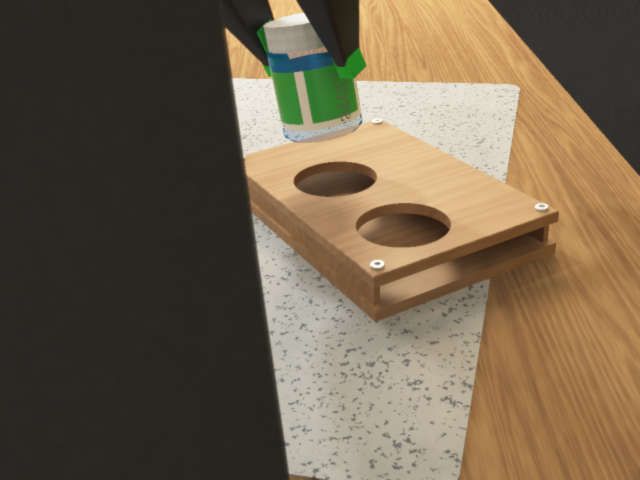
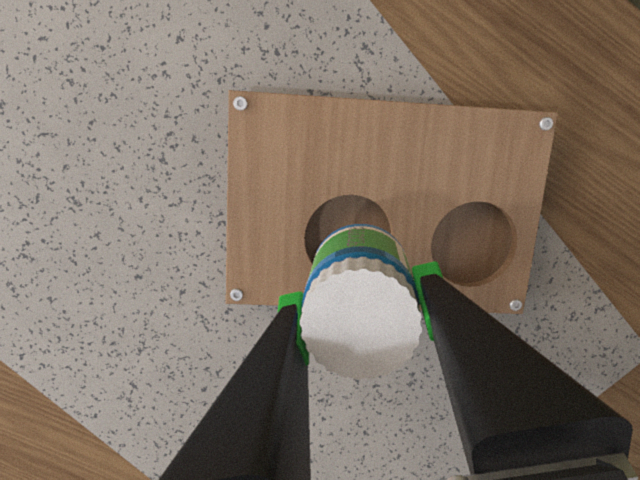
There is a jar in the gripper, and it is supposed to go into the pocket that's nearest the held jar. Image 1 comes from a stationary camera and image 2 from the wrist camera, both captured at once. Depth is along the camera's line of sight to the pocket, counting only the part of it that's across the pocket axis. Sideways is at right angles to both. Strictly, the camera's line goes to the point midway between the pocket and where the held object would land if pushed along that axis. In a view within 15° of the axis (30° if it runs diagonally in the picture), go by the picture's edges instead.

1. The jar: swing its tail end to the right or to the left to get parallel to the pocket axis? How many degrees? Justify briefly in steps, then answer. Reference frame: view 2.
Leading end at (360, 267)
50 mm back along its center line: (360, 318)
If it were straight, that would be at (383, 312)
The difference has a component of 22.8 px to the left
At about 3.09 px/mm, that's 22.8 / 3.09 = 7.4 mm
Its tail end leans asin(7.4 / 50) = 9° that way, so its leading end points to the right
=> 9° right

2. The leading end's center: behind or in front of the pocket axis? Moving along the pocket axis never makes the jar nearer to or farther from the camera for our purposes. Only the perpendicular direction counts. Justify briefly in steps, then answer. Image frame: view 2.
View 2: leading end at (360, 267), pocket at (349, 239)
View 1: leading end at (323, 131), pocket at (335, 178)
Let g be the gap along the axis, d the offset away from view 2's camera, and s the offset to the right in view 2
s ≈ -1.4 mm
In view 2 it looks 13.1 mm out along the axis: 0.26 g + 0.97 d + 0.01 s = 13.1
In view 1 it looks 23.8 mm out along the axis: 0.91 g - 0.36 d - 0.21 s = 23.8
Solving: g = 28.2 mm, d = 6.0 mm
=> behind

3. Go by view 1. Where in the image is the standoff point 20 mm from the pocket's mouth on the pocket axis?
(333, 142)

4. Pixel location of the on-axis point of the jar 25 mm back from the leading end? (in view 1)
(314, 81)

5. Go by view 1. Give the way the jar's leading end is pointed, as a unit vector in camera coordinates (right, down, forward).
[0.18, 0.90, 0.39]

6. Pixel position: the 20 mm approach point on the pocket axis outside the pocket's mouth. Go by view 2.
(354, 249)

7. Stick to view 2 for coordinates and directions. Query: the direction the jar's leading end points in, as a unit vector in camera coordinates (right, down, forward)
[0.09, -0.27, 0.96]

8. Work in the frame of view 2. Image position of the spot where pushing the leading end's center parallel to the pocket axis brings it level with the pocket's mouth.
(352, 251)

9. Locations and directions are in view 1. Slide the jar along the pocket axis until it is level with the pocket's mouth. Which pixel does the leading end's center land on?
(327, 182)
